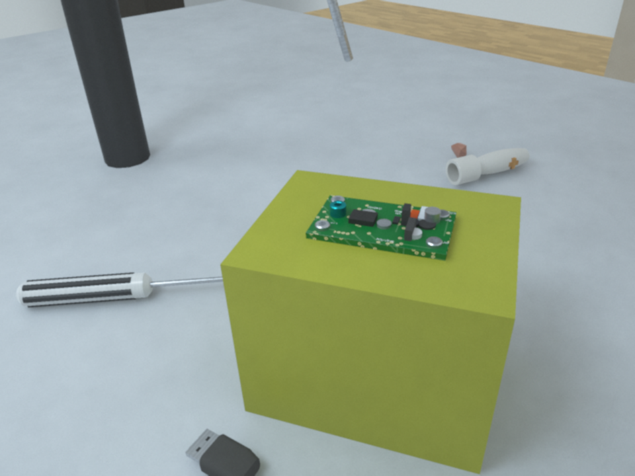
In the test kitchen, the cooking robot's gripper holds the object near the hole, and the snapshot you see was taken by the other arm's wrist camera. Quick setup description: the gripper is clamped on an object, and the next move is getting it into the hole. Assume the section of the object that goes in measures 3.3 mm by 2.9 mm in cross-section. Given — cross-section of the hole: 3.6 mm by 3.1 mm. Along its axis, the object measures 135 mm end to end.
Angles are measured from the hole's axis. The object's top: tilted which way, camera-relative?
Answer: Toward the camera.

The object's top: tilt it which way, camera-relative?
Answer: Away from the camera.

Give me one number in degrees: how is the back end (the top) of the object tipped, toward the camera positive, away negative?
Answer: +10°

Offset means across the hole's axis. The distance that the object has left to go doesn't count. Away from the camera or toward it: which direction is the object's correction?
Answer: Toward the camera.

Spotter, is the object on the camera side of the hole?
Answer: No

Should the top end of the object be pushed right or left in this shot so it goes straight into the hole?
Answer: Right.

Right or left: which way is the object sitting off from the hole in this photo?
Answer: right

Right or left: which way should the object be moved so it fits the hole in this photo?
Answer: left
